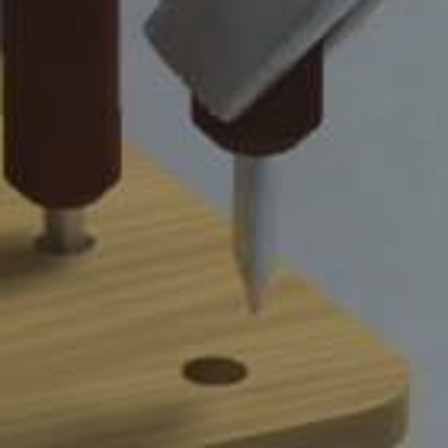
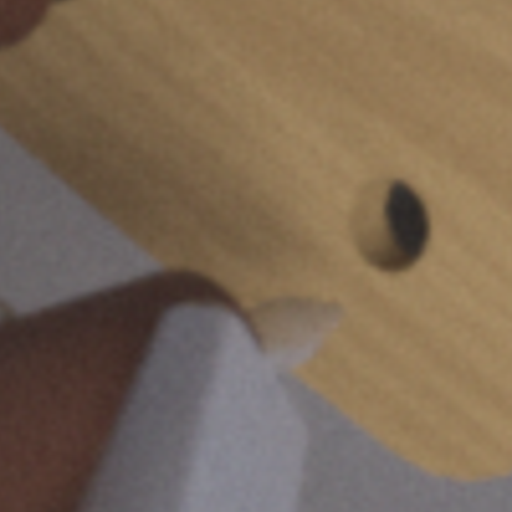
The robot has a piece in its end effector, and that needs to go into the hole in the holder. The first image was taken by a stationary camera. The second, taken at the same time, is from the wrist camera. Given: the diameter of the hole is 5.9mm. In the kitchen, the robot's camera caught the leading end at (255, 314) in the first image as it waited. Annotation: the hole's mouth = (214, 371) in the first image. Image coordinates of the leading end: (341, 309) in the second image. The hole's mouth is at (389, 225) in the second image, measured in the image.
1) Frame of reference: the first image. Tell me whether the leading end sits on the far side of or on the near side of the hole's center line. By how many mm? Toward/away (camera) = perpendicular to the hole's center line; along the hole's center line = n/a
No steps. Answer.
2 mm to the near side
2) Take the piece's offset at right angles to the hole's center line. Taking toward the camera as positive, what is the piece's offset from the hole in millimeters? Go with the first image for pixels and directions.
2 mm
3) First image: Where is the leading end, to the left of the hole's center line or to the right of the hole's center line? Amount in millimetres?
3 mm right
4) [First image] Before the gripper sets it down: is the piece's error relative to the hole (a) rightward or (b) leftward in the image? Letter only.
a
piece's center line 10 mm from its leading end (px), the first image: (256, 201)
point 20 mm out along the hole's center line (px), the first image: (216, 148)
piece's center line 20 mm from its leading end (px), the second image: (155, 383)
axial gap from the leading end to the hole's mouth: 6 mm
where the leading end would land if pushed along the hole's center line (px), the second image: (390, 289)
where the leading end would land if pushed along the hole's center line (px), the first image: (254, 382)
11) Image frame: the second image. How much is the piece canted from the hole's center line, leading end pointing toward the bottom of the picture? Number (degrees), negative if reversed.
1
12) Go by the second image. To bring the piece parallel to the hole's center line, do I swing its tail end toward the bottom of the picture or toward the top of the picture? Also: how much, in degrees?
1 degree down
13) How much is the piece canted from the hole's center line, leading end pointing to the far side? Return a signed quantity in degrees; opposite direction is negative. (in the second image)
1
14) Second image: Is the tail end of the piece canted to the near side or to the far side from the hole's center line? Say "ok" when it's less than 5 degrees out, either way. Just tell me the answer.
ok
